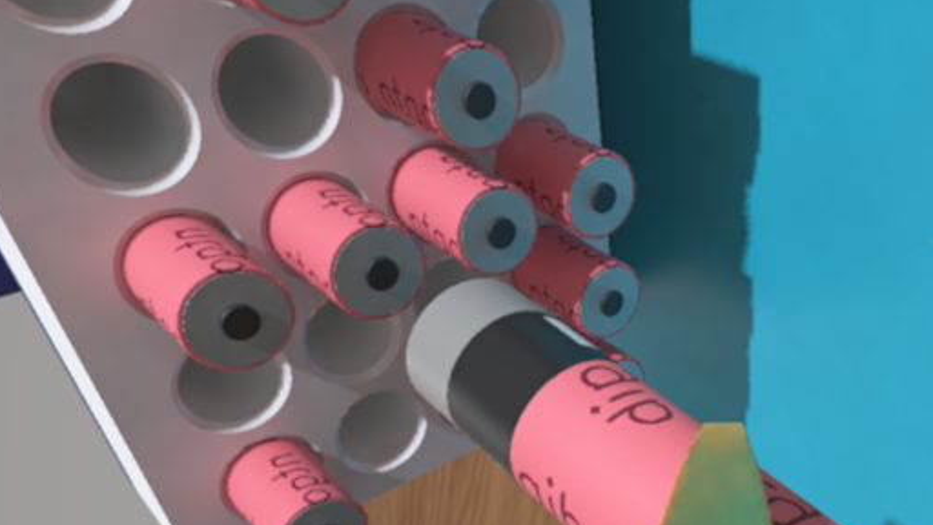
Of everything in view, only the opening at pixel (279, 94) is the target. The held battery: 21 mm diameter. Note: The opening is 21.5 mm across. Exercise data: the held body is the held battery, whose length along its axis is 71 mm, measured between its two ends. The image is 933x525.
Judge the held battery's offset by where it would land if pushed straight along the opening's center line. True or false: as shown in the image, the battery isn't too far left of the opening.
False
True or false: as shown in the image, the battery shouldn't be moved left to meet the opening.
True
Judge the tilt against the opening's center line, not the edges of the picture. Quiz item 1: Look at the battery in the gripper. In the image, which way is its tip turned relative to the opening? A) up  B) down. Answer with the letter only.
A
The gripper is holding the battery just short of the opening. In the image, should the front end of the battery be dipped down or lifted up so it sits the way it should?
down
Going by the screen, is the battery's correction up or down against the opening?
The correction is up on the screen.
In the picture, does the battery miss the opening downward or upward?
It misses downward in the picture.
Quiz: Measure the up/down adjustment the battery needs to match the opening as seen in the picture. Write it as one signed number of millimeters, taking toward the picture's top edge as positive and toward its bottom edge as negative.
+10.4 mm
